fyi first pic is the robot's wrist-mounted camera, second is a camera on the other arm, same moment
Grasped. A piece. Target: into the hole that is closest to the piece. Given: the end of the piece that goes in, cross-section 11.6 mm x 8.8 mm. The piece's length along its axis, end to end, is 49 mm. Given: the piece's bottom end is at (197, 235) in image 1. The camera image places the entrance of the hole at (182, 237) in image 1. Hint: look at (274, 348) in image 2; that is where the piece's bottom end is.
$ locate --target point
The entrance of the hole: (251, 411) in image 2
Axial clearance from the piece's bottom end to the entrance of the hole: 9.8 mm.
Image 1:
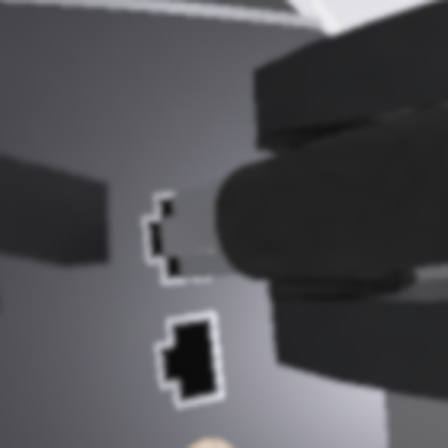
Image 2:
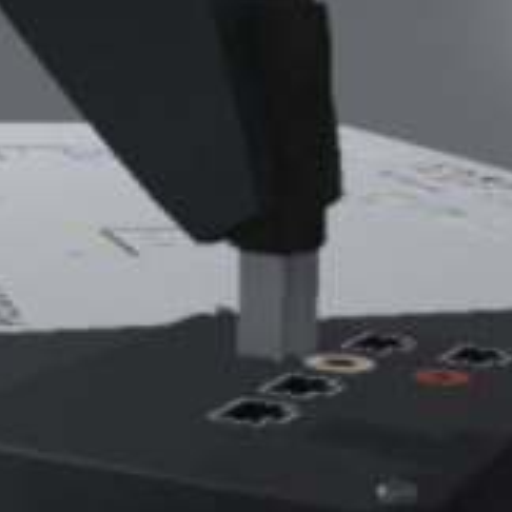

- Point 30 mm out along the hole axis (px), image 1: (308, 223)
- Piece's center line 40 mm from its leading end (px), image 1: (412, 191)
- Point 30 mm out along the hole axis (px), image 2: (260, 206)
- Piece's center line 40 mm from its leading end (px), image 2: (281, 69)
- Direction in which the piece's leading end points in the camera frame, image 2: [-0.02, 0.97, 0.26]
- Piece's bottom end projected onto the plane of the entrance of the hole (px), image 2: (271, 414)
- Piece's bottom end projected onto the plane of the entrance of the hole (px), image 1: (164, 238)
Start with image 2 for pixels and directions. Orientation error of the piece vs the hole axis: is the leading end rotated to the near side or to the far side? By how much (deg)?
Far side, 2 deg
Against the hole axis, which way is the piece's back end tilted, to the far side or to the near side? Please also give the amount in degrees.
Near side, 2 deg
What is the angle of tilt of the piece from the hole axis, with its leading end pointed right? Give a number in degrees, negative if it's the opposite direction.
+1
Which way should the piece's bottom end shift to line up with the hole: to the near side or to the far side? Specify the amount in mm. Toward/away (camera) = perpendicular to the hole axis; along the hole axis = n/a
Far side, 1.2 mm
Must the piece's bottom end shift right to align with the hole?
No
